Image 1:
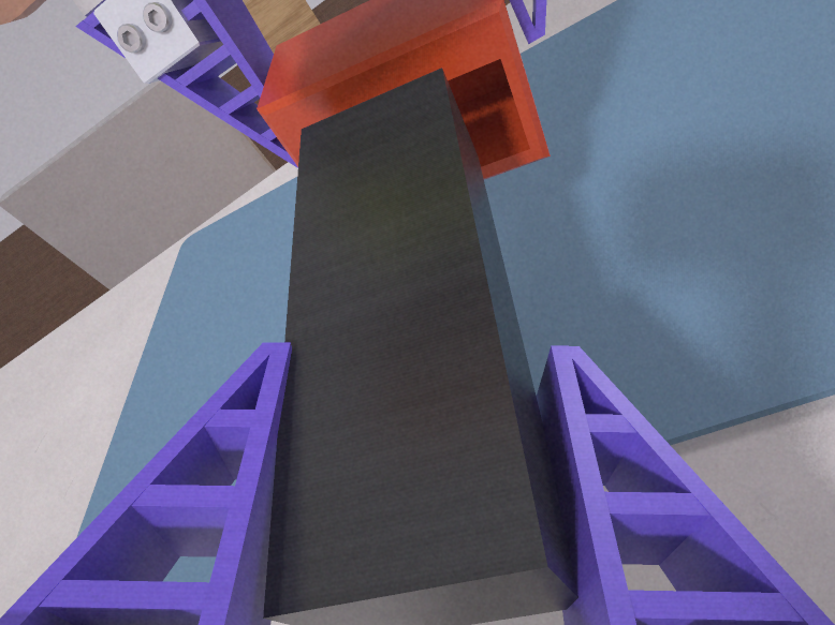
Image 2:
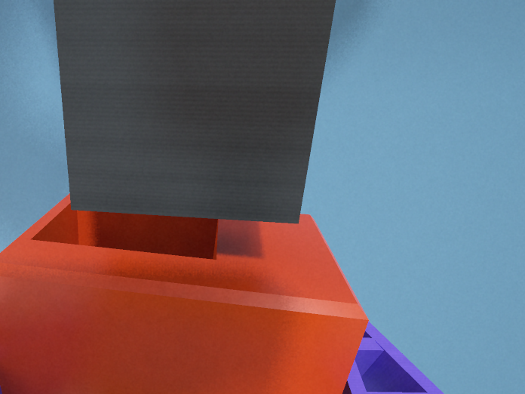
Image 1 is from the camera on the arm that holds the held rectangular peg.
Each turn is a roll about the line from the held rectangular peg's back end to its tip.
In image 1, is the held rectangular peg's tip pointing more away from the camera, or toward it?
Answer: away
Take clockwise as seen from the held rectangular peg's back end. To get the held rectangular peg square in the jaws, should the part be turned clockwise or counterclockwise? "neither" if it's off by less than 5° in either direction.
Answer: clockwise
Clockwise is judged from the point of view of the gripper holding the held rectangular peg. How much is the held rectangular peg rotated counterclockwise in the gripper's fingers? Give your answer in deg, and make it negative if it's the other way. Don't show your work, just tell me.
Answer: 23
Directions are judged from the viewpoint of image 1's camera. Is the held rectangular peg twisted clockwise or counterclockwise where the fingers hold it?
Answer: counterclockwise
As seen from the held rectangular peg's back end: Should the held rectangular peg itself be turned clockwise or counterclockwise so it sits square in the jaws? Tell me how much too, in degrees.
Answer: 23° clockwise
